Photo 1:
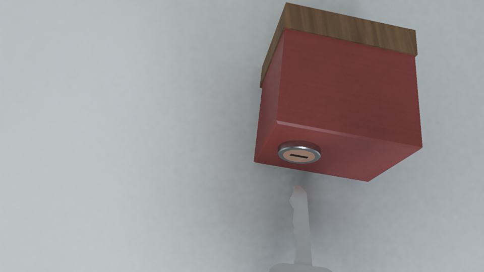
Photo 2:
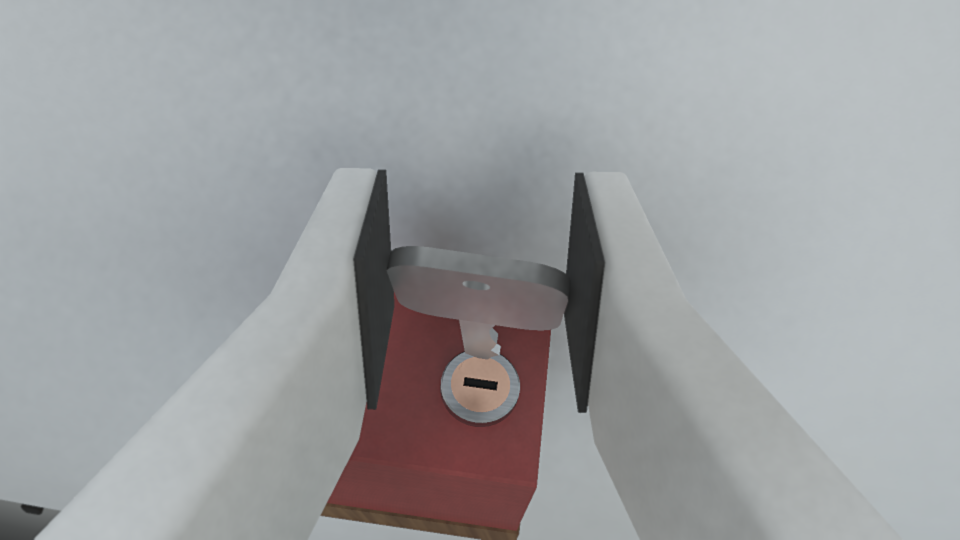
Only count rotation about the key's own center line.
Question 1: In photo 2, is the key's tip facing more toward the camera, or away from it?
away
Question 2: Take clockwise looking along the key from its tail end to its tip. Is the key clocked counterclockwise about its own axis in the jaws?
no
